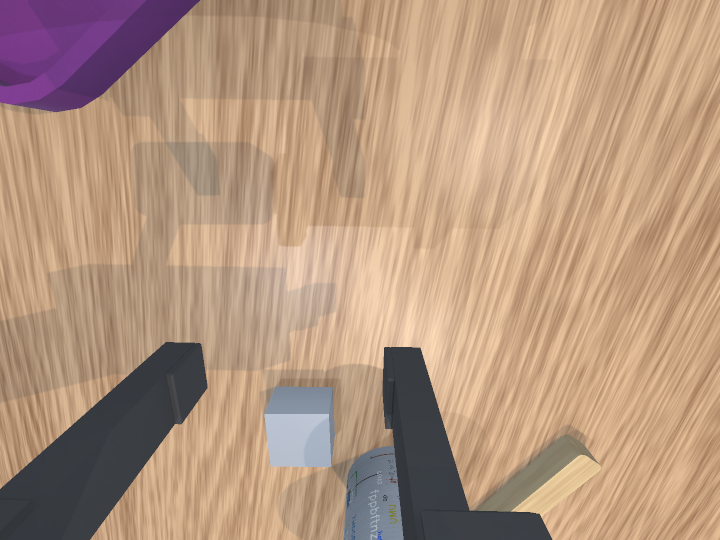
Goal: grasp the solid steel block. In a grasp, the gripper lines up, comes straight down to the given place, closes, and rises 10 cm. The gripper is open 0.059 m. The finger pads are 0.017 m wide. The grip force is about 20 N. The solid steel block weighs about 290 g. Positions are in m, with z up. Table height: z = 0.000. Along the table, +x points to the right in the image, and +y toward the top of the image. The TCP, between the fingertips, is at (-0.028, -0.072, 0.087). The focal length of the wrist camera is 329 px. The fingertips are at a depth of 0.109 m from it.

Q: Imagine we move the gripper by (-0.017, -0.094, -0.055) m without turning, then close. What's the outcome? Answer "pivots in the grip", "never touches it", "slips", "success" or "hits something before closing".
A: never touches it

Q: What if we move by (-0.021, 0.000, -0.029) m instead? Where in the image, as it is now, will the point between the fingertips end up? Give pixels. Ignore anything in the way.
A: (257, 325)

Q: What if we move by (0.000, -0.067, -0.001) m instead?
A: (304, 511)

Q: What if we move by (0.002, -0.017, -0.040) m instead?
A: (318, 348)

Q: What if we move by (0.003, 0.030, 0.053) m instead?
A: (231, 398)

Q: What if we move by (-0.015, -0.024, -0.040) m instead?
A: (282, 359)

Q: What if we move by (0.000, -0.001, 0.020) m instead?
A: (279, 412)

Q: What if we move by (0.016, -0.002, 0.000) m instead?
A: (342, 373)

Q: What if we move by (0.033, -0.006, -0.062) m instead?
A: (383, 307)
